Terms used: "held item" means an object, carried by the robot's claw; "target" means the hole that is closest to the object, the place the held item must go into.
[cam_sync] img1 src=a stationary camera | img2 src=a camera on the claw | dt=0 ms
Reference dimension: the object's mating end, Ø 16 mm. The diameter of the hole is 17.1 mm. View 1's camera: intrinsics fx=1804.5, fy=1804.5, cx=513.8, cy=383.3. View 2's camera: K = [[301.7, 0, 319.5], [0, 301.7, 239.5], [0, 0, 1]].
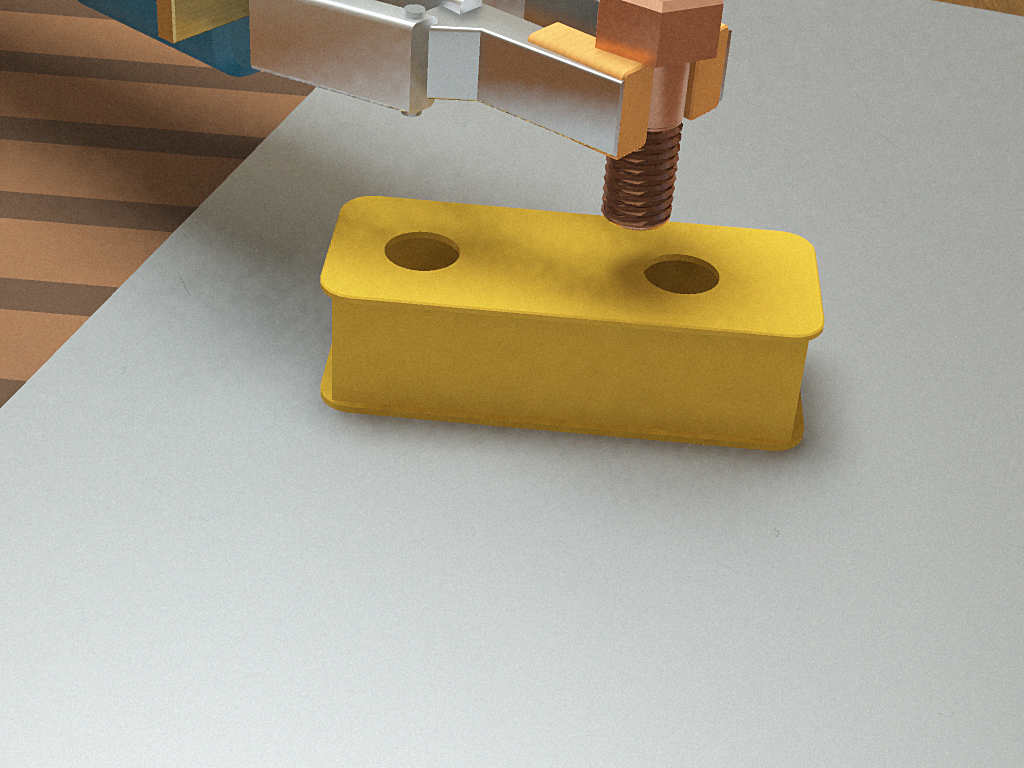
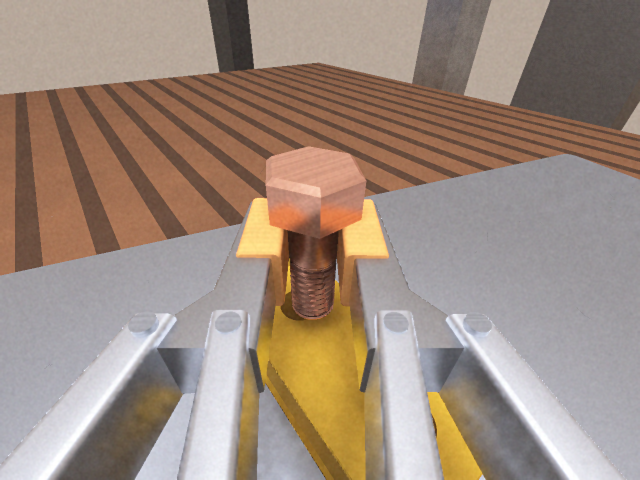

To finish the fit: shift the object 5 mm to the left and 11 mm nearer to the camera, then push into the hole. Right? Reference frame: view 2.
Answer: No. That move goes the wrong way. Move the object 5 mm to the left and 11 mm further from the camera. Then slide it straight in.
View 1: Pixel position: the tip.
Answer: (635, 213)
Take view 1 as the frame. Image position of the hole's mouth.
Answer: (681, 273)
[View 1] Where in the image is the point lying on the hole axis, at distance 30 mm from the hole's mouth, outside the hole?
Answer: (697, 155)
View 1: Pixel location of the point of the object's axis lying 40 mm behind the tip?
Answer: (654, 47)
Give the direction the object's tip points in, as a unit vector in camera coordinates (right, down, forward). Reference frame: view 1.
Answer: [-0.06, 0.82, 0.57]
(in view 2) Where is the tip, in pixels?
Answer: (312, 303)
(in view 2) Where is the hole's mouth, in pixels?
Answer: (300, 304)
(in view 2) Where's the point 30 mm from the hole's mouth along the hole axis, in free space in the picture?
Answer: (298, 250)
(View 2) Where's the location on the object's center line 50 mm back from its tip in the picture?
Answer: (313, 183)
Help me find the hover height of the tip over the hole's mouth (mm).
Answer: 13 mm
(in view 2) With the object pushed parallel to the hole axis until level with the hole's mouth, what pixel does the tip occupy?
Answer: (312, 324)
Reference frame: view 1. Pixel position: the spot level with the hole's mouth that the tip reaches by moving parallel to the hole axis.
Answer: (630, 264)
